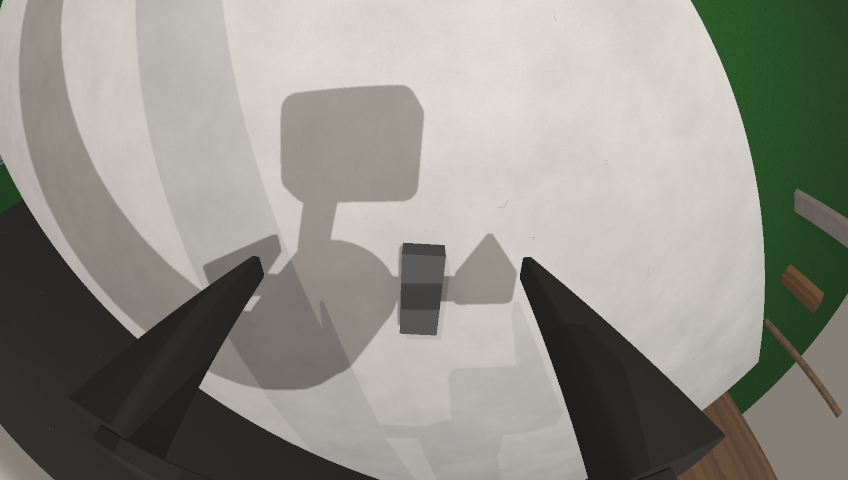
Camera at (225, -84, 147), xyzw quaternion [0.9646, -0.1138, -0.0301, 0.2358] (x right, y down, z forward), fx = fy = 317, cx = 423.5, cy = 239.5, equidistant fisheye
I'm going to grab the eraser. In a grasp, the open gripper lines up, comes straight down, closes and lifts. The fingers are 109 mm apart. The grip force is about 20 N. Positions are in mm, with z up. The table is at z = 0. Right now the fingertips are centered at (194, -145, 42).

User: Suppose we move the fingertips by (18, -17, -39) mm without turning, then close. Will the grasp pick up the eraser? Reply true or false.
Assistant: true
